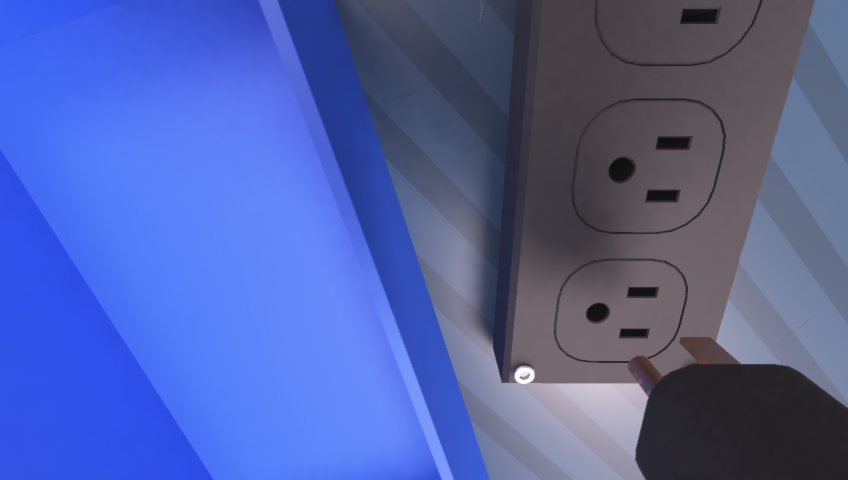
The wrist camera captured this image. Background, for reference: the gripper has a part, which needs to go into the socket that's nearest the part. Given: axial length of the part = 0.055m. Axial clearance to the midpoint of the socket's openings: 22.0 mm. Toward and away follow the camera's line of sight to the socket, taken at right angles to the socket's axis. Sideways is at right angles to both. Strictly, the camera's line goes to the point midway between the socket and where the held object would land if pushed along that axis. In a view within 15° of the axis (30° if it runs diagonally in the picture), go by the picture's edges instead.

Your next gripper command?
It's lined up and straight, so guide it straight in.
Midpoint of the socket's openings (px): (619, 313)
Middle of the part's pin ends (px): (663, 363)
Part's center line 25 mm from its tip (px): (747, 459)
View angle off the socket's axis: 39 degrees
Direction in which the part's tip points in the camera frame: [0.00, -0.35, 0.94]
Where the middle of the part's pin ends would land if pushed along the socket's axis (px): (619, 312)
